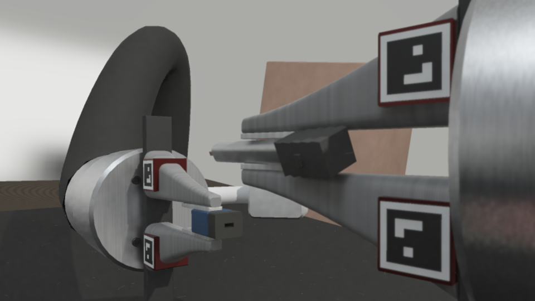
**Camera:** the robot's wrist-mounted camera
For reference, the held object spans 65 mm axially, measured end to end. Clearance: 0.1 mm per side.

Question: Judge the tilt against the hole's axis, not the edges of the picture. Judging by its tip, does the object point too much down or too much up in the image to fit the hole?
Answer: up
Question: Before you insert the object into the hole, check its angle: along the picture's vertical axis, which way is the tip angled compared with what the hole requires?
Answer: Up
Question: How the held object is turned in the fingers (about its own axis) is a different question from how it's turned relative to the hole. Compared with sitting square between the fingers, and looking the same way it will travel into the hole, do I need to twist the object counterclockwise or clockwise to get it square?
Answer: clockwise
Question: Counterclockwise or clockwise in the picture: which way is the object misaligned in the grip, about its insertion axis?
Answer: counterclockwise
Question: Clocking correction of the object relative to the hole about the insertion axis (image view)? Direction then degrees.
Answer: CW 23.0 deg
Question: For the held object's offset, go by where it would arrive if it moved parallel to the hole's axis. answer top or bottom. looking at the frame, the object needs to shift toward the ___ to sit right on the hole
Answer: bottom
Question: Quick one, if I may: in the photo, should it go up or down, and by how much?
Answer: Down, 28 mm
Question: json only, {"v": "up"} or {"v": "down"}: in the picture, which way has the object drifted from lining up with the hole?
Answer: {"v": "up"}
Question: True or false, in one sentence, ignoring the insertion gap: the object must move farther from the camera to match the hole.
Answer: True, it must move farther from the camera.
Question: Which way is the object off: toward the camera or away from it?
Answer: Toward the camera, 14 mm.
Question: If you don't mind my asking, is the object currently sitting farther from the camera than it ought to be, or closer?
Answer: closer
